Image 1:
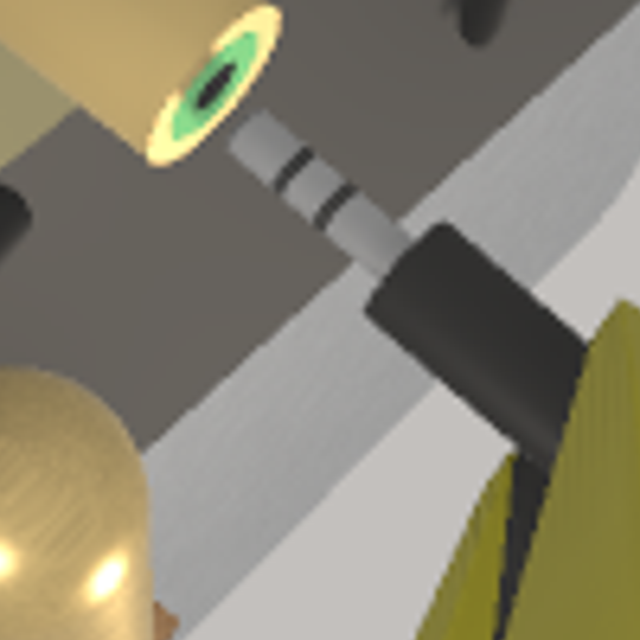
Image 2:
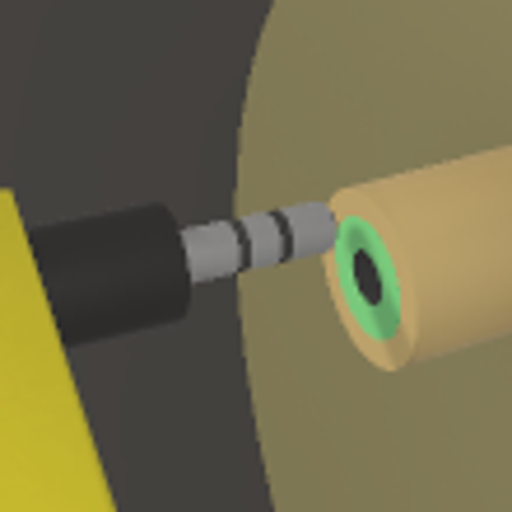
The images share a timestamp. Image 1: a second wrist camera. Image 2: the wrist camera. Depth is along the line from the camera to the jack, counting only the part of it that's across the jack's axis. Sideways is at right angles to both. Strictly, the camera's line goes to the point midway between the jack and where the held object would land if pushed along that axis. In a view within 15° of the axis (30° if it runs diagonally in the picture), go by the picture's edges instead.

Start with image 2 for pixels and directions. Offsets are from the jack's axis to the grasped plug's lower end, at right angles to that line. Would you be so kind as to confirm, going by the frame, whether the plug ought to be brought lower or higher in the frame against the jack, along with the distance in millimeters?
Lower, 4.1 mm
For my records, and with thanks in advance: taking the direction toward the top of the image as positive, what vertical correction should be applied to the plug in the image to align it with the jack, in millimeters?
-4.1 mm
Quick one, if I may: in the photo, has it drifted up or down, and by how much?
Up, 4.1 mm
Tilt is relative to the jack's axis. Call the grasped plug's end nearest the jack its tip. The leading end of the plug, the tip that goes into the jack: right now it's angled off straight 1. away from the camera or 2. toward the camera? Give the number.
1
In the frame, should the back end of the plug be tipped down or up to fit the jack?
down
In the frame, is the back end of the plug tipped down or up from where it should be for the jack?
up
